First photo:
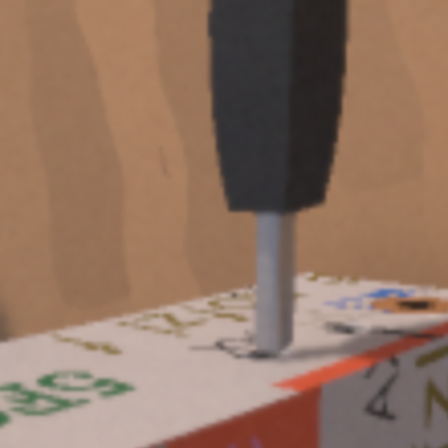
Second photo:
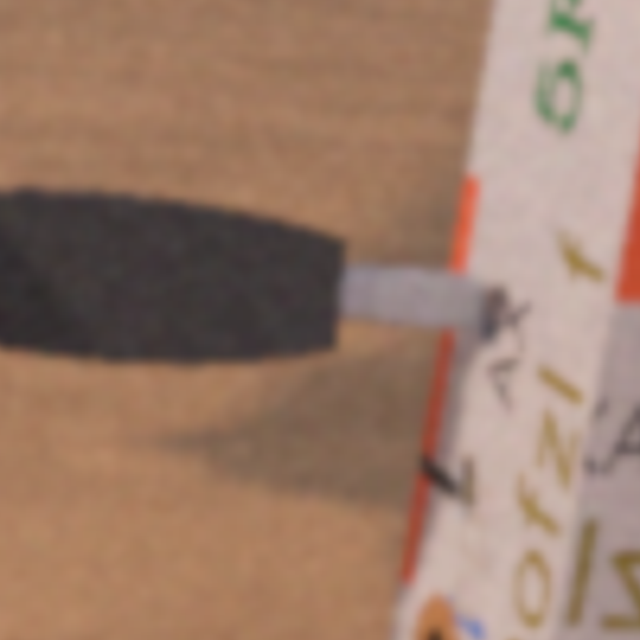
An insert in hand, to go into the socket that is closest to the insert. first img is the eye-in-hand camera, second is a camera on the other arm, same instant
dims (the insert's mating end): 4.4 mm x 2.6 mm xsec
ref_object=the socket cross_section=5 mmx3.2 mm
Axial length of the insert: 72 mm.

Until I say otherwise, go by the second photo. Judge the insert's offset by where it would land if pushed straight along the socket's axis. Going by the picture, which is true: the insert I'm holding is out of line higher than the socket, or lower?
higher
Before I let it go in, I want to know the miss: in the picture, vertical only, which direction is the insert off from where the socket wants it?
Up
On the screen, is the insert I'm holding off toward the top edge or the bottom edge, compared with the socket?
top
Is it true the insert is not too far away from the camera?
No
